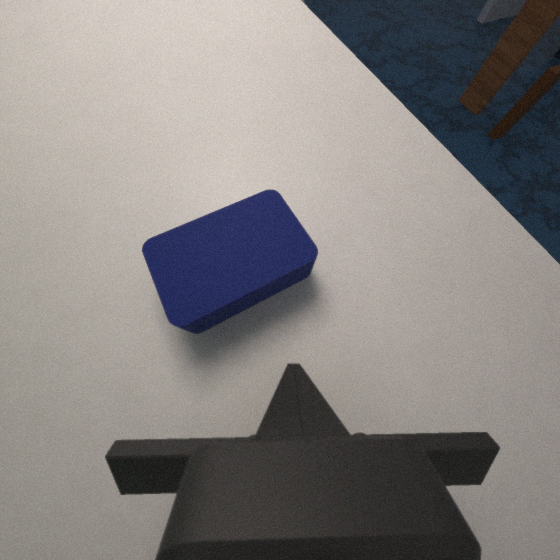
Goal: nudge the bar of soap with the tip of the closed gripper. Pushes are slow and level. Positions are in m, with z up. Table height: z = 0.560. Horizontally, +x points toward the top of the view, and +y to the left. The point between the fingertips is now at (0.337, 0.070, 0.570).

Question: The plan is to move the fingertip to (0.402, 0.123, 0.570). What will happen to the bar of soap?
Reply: It slides, and turns clockwise by about 35° (seen from above).
